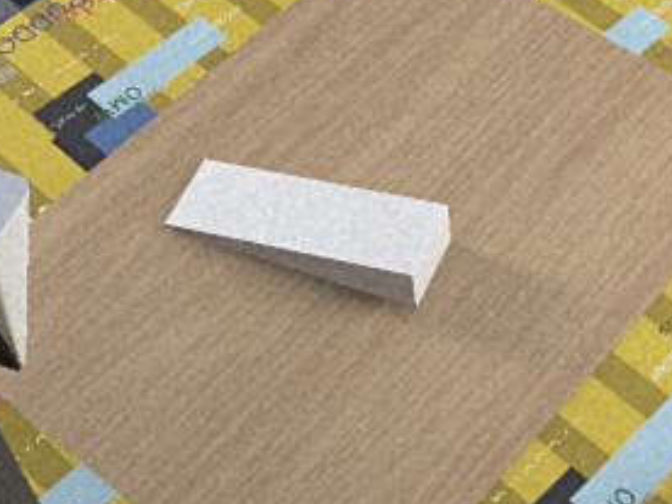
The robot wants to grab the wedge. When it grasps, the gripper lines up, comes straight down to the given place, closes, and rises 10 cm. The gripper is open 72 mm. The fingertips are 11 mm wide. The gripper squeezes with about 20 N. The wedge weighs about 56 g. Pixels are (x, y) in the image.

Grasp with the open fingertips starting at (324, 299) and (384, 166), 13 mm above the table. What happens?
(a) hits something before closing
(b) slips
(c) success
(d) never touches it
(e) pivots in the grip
c
